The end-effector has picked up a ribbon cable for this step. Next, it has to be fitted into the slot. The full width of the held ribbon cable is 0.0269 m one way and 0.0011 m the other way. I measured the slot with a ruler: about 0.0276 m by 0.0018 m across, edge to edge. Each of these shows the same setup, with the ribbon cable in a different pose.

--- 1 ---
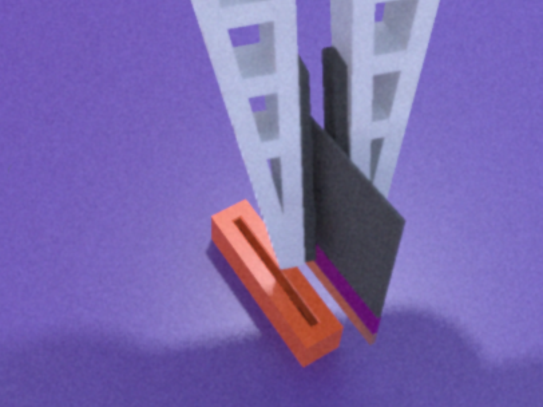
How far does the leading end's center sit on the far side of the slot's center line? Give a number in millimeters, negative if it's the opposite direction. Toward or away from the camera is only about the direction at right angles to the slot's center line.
-3.3
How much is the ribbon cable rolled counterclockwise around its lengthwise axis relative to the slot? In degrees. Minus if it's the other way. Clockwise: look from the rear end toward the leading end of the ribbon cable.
+0.1
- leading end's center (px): [329, 289]
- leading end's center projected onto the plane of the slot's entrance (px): [328, 293]

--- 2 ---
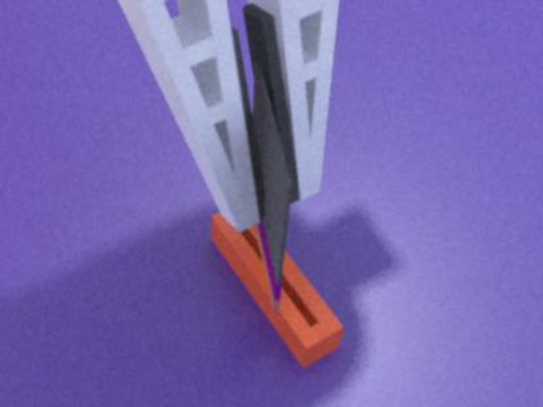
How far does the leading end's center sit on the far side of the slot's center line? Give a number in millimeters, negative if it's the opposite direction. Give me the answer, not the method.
+3.1
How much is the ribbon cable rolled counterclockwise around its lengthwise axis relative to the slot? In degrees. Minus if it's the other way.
-21.8
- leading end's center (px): [262, 250]
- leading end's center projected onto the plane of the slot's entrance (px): [262, 254]

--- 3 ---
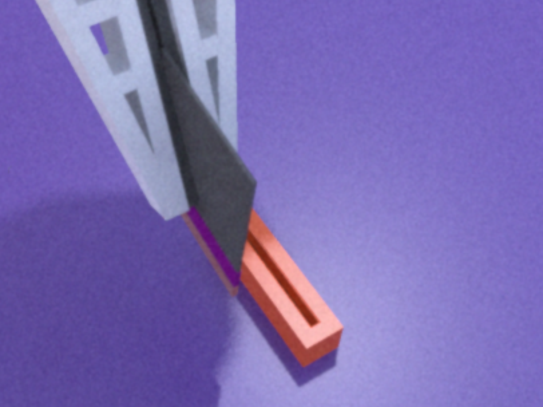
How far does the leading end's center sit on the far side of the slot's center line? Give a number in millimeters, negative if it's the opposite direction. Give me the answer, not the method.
-0.8
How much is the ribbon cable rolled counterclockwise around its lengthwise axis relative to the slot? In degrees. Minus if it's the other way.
-0.8
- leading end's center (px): [197, 236]
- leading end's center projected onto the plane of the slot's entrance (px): [198, 270]

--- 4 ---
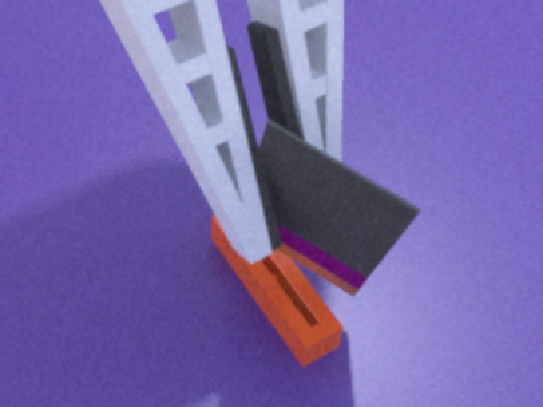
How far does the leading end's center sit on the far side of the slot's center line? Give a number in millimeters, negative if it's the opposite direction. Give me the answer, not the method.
+1.6
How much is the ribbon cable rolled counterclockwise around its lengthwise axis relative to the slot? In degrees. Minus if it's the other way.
+27.6
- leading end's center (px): [294, 257]
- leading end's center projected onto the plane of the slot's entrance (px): [293, 264]

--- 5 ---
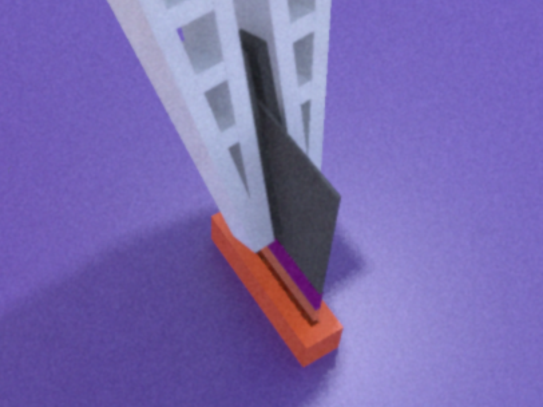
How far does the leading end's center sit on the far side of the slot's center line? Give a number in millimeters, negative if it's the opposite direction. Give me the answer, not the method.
0.0
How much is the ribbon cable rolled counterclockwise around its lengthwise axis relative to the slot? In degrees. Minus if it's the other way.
0.0
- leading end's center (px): [276, 266]
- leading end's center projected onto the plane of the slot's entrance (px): [275, 269]

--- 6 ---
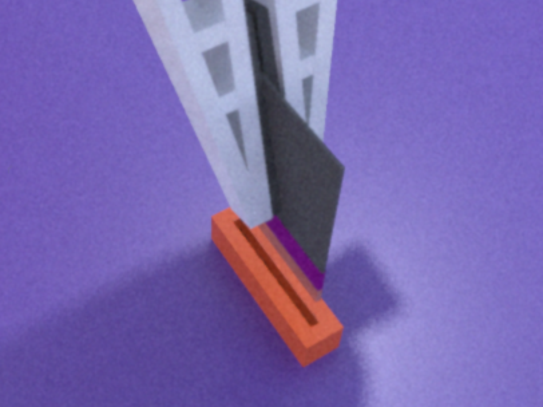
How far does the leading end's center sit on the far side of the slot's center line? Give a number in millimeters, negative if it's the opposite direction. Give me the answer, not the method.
0.0
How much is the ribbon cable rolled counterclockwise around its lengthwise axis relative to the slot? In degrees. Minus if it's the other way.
0.0
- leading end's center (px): [276, 246]
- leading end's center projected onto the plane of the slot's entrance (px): [274, 269]

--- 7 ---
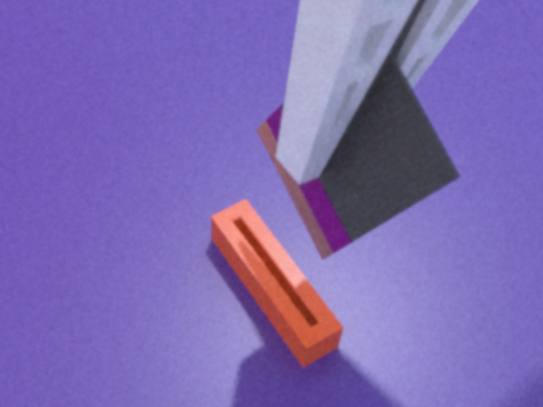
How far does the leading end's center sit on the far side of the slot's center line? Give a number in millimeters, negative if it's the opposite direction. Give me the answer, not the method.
+6.0
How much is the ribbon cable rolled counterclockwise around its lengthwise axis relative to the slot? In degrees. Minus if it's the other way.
-0.6
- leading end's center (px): [290, 192]
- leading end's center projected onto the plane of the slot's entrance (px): [284, 244]

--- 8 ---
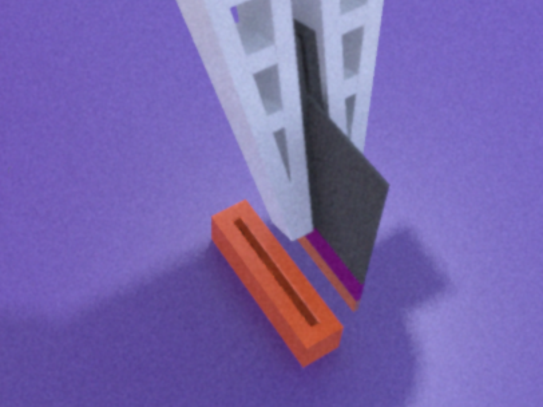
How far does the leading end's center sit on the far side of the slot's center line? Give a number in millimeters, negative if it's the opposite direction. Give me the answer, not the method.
+2.4
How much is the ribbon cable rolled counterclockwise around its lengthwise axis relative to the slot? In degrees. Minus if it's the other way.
-0.2
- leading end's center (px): [314, 257]
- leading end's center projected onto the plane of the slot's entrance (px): [313, 264]
